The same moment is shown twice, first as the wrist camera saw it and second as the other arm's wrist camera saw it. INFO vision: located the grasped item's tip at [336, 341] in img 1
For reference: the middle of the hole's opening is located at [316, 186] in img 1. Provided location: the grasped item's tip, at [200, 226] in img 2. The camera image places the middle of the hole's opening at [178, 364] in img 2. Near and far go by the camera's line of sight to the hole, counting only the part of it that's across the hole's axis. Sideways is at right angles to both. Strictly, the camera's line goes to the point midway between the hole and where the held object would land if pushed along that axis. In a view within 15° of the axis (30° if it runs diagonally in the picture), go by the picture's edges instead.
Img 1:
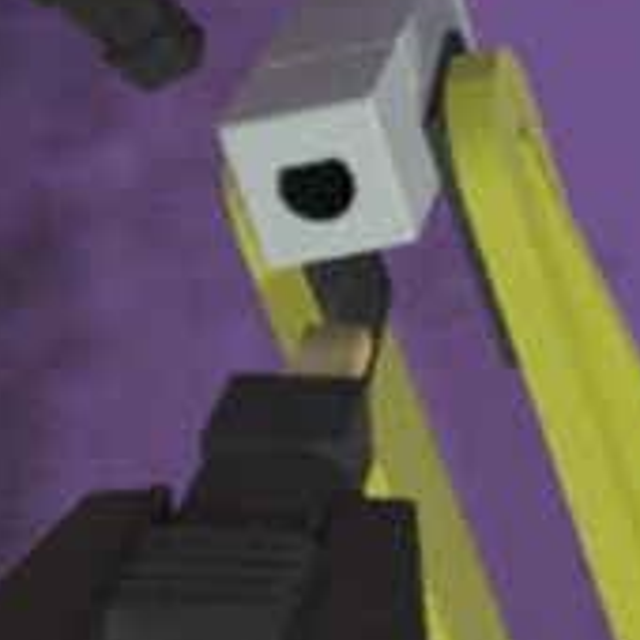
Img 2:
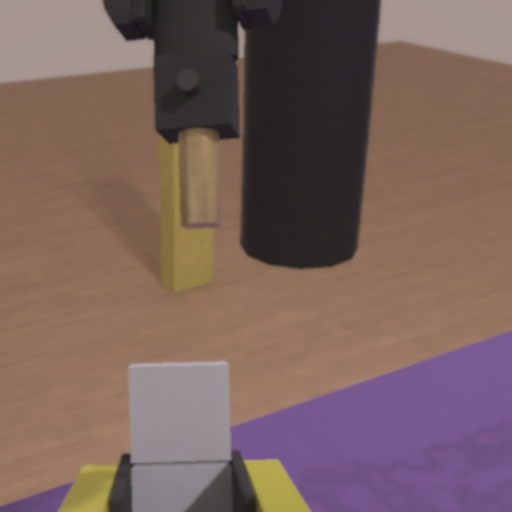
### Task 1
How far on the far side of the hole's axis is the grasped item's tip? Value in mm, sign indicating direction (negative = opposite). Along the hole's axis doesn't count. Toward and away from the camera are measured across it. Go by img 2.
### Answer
-6
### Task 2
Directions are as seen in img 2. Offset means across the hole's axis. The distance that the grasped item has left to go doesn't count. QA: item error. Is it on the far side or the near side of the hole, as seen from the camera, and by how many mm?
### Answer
Near side, 6 mm
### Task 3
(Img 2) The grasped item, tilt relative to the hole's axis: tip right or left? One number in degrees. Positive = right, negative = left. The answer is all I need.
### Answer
0
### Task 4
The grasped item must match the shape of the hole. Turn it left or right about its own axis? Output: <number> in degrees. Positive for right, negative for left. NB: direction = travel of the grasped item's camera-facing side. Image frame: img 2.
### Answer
14
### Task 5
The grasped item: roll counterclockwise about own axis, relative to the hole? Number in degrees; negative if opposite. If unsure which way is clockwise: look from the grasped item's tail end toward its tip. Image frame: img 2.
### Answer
-14
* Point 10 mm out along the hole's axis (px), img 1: [292, 233]
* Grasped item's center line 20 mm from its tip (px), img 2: [197, 81]
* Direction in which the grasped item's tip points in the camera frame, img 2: [0.03, 1.00, 0.02]
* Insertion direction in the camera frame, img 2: [0.03, 1.00, 0.02]
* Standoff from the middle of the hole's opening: 19 mm
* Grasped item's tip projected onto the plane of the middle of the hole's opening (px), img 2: [204, 362]
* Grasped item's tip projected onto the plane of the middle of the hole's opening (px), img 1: [378, 244]
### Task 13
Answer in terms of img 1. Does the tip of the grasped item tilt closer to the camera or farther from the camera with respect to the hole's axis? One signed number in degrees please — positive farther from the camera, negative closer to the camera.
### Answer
0
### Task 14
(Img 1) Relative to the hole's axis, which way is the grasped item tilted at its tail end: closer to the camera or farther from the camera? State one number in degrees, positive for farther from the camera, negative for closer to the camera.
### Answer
0
